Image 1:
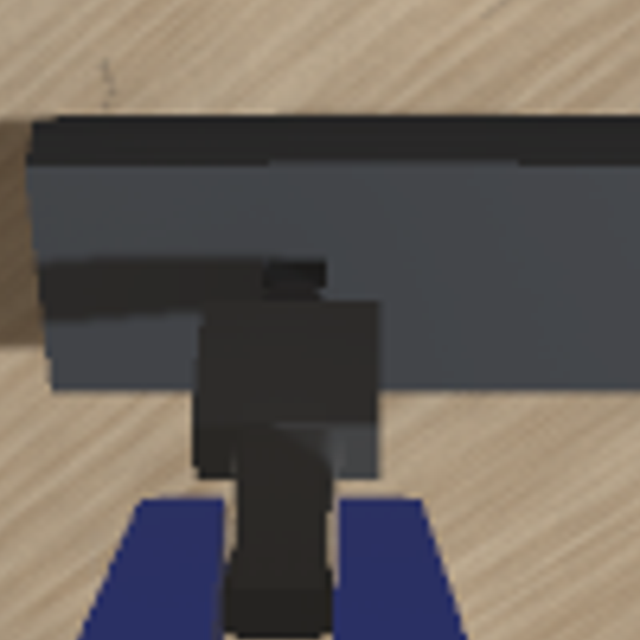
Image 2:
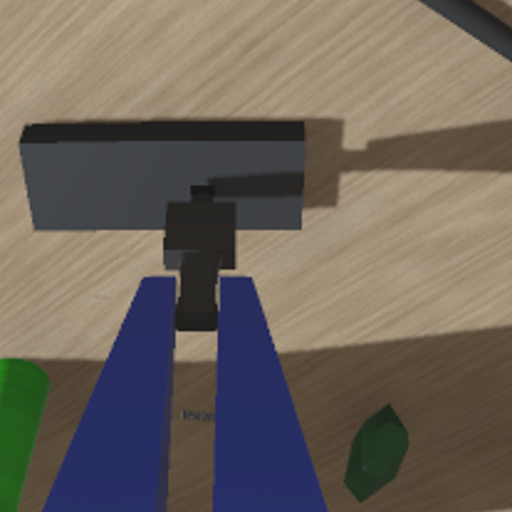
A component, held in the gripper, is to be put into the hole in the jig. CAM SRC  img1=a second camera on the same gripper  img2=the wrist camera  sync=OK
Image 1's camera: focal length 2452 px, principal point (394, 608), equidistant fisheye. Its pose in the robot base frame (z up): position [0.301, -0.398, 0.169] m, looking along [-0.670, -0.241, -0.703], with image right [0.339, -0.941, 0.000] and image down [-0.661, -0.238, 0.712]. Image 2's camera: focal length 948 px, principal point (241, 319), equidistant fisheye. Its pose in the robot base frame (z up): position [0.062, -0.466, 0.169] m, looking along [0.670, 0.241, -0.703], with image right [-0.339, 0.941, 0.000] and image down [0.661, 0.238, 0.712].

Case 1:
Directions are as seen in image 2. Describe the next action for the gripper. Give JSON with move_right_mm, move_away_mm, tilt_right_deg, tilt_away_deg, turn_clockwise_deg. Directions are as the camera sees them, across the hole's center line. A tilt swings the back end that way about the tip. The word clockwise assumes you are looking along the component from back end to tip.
{"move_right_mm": 0.0, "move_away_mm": 0.0, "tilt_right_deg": 0, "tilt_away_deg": 0, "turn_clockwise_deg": 0}
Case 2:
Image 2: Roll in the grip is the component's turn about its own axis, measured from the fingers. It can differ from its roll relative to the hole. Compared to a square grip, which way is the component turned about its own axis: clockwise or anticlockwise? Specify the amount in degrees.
Hard to tell from this view: probably between 12.0° clockwise and 22.0° anticlockwise. I'd look again from closer, or from another side.
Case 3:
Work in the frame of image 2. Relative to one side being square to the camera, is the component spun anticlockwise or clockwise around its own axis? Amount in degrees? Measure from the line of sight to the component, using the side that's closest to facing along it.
Unclear from this view: somewhere between 19.0° clockwise and 14.0° anticlockwise. I'd look again from closer, or from another side.
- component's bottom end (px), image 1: (294, 285)
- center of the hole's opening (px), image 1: (294, 273)
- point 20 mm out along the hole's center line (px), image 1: (286, 432)
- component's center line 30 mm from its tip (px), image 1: (281, 537)
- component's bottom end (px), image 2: (202, 195)
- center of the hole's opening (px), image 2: (202, 190)
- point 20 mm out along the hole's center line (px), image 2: (199, 252)
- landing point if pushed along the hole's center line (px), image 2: (202, 190)
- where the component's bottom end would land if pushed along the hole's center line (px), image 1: (294, 273)
